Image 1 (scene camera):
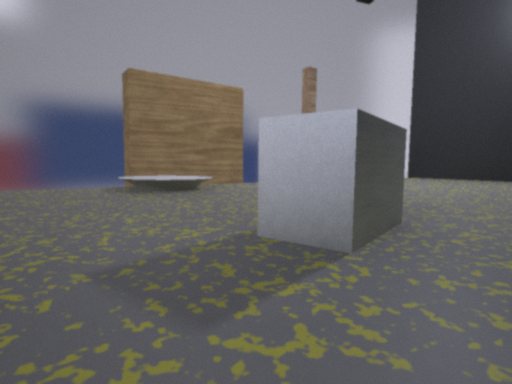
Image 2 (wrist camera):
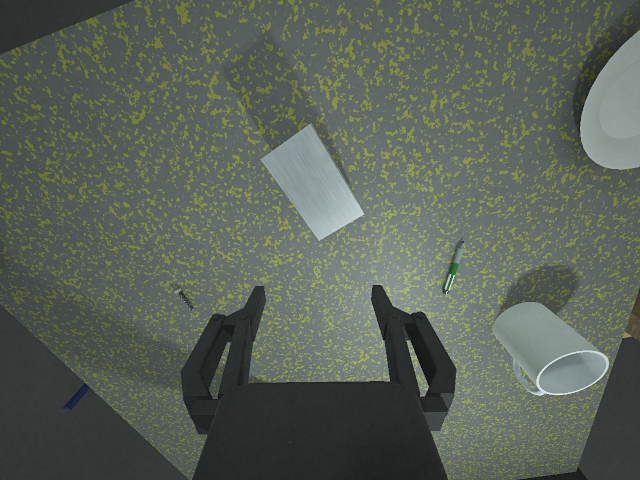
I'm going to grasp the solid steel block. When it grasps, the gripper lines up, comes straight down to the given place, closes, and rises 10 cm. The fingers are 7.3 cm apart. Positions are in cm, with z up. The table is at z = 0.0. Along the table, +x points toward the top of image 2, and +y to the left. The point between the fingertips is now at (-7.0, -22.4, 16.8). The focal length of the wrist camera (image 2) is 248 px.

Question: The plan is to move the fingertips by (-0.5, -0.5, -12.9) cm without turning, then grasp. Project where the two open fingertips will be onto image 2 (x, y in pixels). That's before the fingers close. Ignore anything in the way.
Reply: (290, 227) and (353, 227)

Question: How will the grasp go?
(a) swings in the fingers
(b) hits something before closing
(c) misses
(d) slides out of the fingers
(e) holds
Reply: d

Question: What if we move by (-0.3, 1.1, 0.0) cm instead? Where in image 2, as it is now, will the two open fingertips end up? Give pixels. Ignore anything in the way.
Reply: (250, 297) and (355, 296)

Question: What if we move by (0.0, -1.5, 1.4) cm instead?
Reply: (285, 307) and (400, 306)

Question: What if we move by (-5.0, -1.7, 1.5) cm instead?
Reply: (291, 363) and (393, 361)

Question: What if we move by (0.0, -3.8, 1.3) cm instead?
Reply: (320, 306) and (434, 305)

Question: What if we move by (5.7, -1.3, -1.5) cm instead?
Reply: (281, 207) and (395, 206)

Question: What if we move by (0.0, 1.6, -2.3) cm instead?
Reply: (250, 275) and (345, 274)

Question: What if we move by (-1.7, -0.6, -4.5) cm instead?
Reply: (283, 277) and (366, 276)

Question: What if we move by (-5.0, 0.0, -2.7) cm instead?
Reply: (276, 320) and (360, 319)
